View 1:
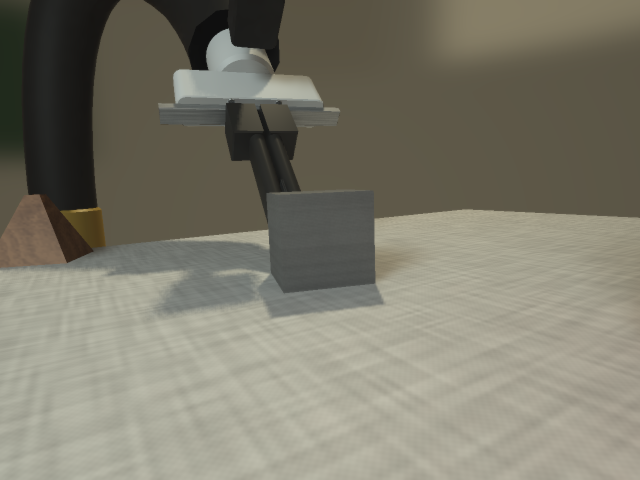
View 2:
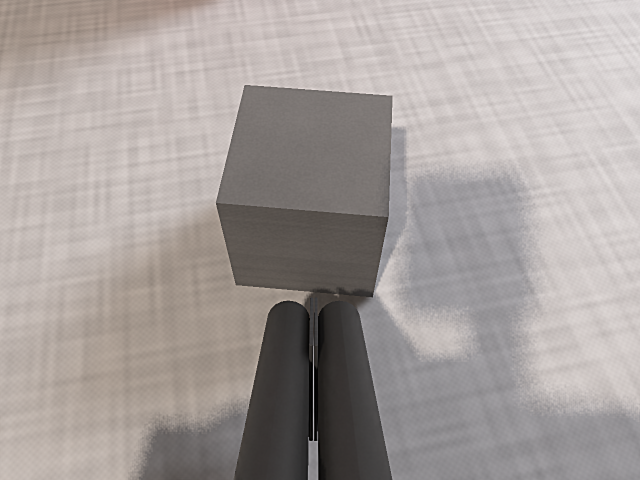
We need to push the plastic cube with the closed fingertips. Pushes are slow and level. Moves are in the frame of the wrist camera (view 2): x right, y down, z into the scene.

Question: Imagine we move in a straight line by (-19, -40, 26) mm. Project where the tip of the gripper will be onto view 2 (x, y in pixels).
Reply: (245, 181)

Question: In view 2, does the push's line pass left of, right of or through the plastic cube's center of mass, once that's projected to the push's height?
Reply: Left of it

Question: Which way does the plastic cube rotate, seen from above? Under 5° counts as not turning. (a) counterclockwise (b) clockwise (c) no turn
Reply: b

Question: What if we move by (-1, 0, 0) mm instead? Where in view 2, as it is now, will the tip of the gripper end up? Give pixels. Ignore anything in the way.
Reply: (307, 338)
